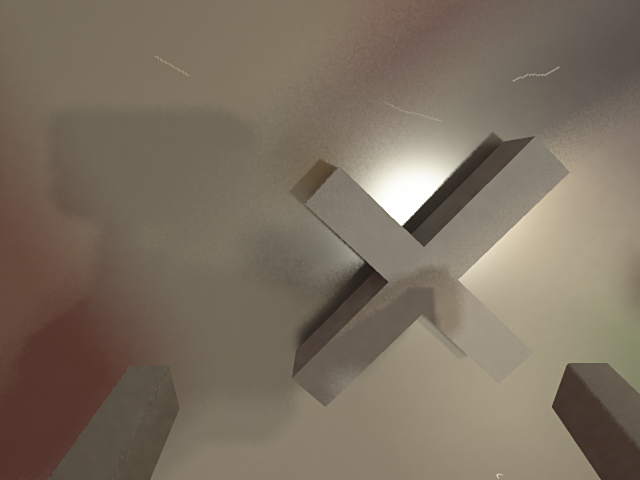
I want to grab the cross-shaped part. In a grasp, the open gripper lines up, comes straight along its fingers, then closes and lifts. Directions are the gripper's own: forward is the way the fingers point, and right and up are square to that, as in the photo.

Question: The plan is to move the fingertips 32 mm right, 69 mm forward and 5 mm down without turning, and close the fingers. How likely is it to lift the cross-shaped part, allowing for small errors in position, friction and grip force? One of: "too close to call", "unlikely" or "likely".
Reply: likely

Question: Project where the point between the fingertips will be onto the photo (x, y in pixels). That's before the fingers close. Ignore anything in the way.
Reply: (424, 264)

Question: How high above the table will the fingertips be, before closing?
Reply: 17 mm
